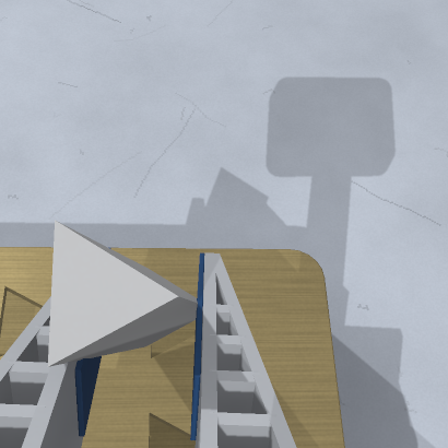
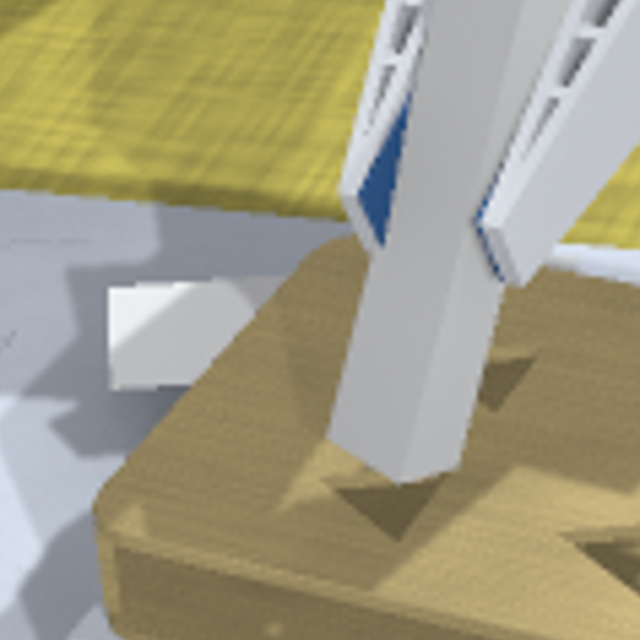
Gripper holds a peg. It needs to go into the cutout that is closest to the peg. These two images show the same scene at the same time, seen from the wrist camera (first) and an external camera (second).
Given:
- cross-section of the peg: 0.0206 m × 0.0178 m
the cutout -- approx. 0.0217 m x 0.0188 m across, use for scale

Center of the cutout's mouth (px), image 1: (175, 321)
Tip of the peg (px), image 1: (169, 308)
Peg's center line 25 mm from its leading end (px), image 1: (155, 305)
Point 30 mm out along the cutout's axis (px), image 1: (175, 264)
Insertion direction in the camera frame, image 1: [-0.10, 0.50, 0.86]
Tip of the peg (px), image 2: (394, 463)
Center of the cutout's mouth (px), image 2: (390, 494)
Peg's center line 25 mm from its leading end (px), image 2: (435, 304)
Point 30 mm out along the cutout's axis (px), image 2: (379, 328)
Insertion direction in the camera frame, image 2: [0.08, 0.80, 0.59]
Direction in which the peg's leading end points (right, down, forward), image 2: [-0.23, 0.94, 0.27]
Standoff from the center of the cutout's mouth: 6 mm
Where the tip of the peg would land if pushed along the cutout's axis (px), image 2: (396, 498)
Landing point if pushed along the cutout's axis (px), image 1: (169, 319)

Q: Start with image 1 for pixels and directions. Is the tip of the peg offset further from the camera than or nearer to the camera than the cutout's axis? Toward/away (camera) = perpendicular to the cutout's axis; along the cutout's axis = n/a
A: Further

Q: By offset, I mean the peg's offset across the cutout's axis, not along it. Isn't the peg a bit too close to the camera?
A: No

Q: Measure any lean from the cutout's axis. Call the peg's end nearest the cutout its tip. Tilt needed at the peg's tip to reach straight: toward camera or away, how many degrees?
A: Toward, 26°

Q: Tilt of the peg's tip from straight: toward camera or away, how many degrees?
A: Away, 26°

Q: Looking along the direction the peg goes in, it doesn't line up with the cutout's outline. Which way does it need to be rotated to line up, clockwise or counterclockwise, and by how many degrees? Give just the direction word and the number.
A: counterclockwise 3

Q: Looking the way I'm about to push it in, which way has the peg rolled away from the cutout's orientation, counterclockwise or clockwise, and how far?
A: Clockwise, 3°.

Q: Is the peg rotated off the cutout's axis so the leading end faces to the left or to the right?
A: Right

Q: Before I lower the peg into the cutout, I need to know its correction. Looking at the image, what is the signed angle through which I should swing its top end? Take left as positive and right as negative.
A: -7°

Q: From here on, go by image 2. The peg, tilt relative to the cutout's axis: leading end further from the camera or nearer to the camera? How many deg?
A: 21° nearer

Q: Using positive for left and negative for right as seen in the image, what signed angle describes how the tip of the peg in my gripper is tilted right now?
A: 18°

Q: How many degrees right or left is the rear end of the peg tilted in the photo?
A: 18° right.

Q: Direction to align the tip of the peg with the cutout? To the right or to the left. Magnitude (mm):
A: 1 mm left

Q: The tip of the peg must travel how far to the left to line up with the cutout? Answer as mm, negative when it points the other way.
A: 1
